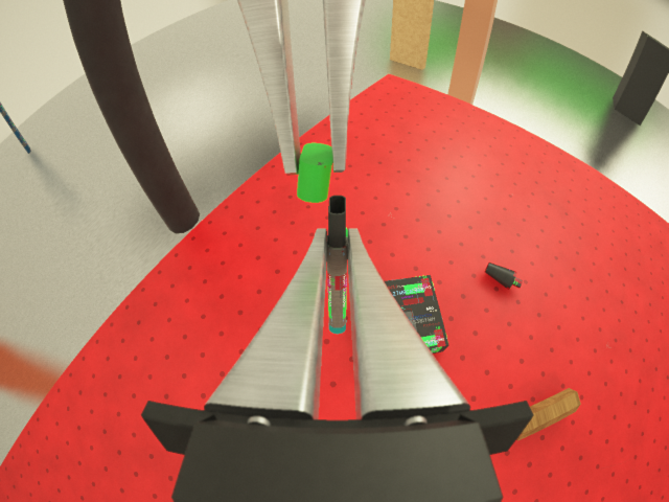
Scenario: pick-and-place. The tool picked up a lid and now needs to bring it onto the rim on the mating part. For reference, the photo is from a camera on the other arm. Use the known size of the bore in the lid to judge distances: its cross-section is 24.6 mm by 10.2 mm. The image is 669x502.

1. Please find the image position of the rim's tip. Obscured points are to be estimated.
x=337, y=204

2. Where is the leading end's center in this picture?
x=313, y=188

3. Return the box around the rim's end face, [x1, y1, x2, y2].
[328, 195, 346, 214]

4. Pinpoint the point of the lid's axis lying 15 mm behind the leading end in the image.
x=316, y=159

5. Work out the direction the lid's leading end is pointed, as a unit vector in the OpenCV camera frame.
[-0.14, 0.78, 0.61]

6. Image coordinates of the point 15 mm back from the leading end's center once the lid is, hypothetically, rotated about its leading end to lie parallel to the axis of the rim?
x=312, y=158

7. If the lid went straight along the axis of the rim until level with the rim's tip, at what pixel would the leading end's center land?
x=314, y=209

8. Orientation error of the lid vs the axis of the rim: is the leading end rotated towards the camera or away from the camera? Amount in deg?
away, 4°

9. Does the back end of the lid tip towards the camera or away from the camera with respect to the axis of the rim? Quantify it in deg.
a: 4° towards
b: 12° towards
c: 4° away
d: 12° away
a

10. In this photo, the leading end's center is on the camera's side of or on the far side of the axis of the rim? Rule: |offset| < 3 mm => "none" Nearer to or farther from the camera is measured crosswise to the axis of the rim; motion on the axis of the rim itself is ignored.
camera's side

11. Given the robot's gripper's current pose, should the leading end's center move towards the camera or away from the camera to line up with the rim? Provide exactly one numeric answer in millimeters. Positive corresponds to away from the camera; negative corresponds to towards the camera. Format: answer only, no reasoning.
5.2

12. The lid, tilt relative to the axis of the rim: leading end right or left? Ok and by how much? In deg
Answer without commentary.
left, 8°

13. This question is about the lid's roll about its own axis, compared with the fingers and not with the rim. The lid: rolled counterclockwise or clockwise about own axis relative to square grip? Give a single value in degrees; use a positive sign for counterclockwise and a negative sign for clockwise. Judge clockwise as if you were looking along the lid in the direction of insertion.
0

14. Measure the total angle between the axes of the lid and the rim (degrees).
9°
